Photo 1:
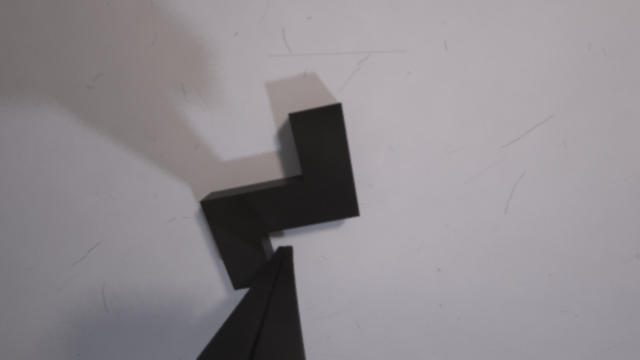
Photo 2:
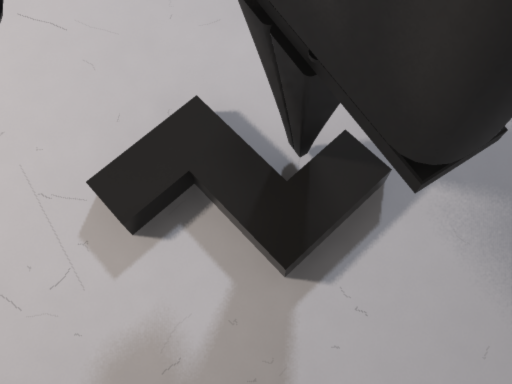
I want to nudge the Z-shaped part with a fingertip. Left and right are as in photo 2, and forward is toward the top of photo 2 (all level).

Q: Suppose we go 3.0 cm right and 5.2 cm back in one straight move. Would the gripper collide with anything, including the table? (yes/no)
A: yes
